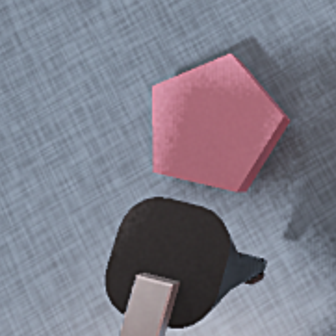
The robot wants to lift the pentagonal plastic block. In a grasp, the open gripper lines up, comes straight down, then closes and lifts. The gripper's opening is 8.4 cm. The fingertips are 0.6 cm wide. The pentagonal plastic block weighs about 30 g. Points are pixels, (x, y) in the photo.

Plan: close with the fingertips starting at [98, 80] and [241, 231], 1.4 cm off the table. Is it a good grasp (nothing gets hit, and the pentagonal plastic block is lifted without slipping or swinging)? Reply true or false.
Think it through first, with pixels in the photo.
Way in: clear.
The fingers overlap it by 0.3 cm from their tips.
They meet a corner or a slope.
That's too steep for friction to hold.
Answer: false
